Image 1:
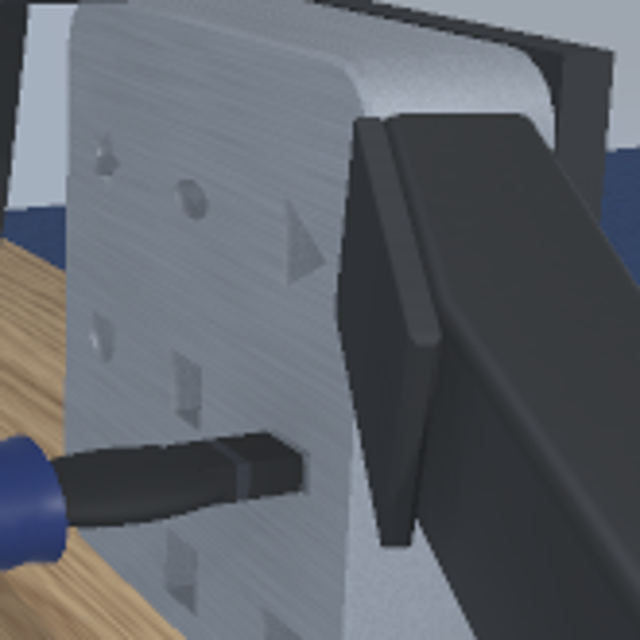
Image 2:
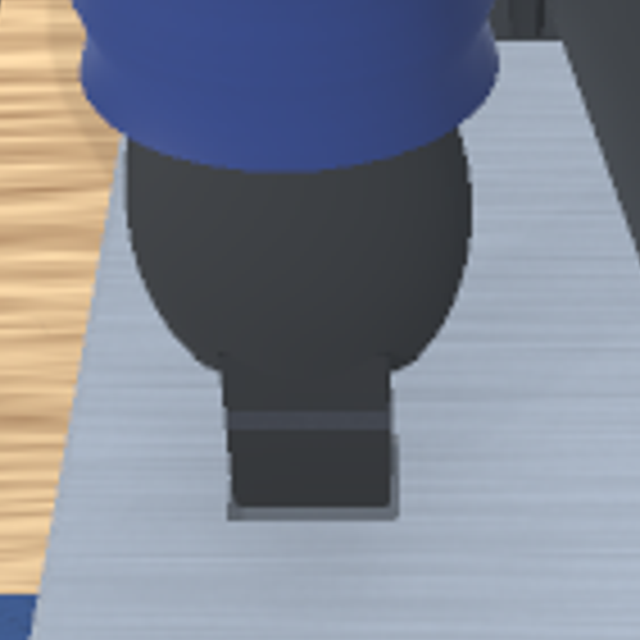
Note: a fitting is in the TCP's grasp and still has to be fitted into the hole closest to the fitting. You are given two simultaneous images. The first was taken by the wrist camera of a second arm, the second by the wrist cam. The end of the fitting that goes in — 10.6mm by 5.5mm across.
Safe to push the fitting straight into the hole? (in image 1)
Yes. It's lined up and straight, so slide it straight in.

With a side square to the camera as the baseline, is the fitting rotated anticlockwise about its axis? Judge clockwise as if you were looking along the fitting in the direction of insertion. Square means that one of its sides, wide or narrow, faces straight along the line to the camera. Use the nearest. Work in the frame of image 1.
no
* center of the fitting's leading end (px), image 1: (284,460)
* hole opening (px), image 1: (288,460)
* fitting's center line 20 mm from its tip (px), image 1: (158,479)
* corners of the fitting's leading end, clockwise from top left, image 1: (268,432), (302,455), (301,490), (267,466)
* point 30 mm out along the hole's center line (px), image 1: (96,488)
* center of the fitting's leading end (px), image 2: (314,471)
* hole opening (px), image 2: (314,476)
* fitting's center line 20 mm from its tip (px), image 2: (303,278)
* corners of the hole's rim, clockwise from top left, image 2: (234,435), (399,435), (398,520), (226,520)
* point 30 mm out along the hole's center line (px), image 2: (296,174)
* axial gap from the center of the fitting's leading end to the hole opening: 0.0006 m
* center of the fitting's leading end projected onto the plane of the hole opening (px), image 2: (314,476)
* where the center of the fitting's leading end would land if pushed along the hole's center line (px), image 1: (288,460)
